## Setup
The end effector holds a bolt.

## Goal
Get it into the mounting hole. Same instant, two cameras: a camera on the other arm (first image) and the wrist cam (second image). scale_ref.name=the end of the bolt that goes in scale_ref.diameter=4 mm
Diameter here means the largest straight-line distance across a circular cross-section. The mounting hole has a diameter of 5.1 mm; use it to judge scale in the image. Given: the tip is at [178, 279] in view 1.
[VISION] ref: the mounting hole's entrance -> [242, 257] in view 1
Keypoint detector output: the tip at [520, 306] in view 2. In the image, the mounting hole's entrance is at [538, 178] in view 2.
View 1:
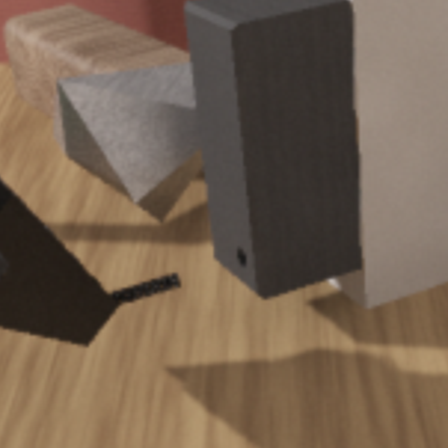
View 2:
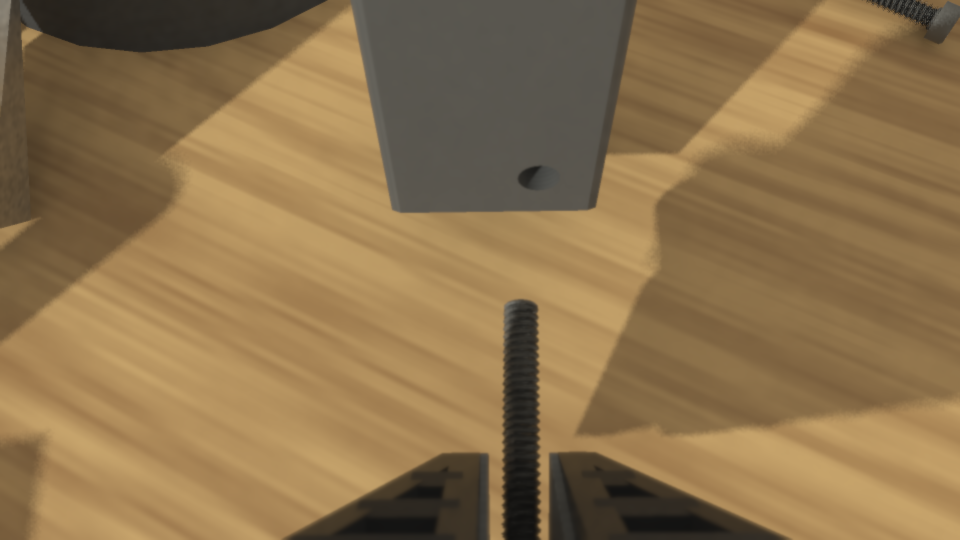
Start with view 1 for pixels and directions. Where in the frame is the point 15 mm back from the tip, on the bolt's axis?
[118, 297]
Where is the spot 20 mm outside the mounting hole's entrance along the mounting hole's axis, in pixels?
[165, 281]
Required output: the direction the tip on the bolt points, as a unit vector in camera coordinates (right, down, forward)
[0.89, -0.31, 0.33]
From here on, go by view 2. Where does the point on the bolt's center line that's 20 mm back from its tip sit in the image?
[521, 486]
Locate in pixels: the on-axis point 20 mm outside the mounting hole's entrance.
[546, 331]
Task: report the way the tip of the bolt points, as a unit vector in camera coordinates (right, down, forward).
[0.03, -0.88, 0.48]
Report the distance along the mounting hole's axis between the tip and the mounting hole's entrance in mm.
15.9 mm
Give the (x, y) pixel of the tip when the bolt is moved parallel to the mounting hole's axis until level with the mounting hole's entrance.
[516, 188]
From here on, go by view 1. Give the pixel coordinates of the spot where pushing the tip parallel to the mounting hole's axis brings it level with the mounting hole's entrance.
[238, 261]
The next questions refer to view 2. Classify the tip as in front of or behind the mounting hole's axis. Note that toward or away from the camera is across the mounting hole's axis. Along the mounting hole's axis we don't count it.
behind
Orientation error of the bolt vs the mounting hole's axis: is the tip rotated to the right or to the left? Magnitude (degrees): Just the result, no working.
right, 2°
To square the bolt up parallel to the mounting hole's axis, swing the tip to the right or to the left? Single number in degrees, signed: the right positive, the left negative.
-2
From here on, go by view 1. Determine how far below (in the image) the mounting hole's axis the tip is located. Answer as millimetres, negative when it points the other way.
0.6
